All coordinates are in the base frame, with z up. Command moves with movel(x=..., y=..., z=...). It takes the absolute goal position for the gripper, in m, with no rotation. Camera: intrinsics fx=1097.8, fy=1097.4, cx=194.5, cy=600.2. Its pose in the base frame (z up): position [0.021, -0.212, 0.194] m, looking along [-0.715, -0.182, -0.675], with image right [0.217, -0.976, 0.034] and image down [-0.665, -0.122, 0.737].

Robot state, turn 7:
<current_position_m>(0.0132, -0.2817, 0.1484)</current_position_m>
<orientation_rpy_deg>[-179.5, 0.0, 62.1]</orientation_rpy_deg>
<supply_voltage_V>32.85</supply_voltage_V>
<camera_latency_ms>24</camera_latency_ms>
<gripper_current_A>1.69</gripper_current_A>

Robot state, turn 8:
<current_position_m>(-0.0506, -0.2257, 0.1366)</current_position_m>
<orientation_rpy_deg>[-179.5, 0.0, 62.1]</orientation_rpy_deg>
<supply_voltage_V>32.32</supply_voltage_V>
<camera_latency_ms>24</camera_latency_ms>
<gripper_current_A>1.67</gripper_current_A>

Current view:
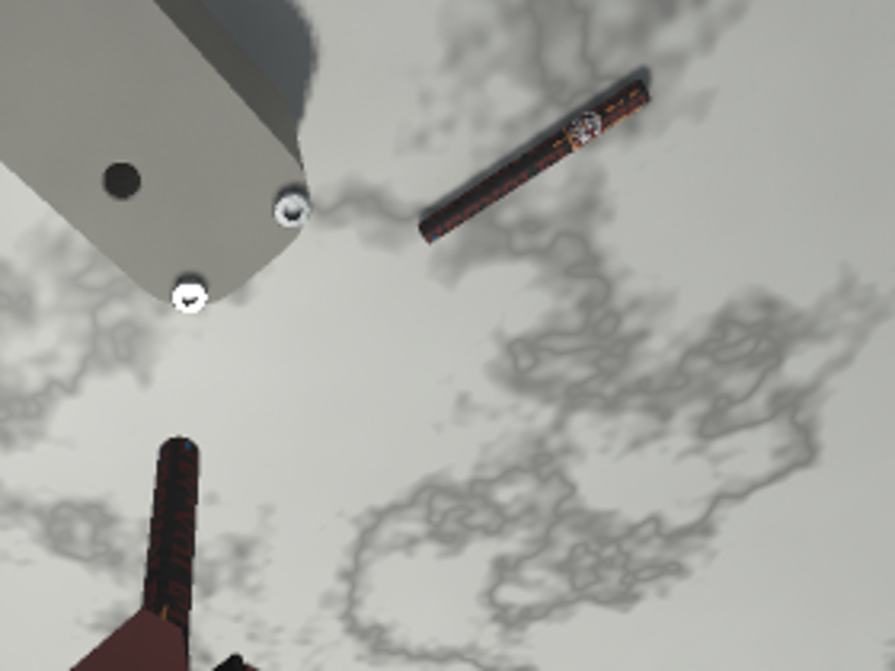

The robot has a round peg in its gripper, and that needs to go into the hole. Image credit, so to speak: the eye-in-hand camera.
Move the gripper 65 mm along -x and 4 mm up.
movel(x=-0.1156, y=-0.2257, z=0.1406)
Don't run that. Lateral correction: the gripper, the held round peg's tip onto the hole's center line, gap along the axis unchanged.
movel(x=-0.0607, y=-0.2203, z=0.1366)
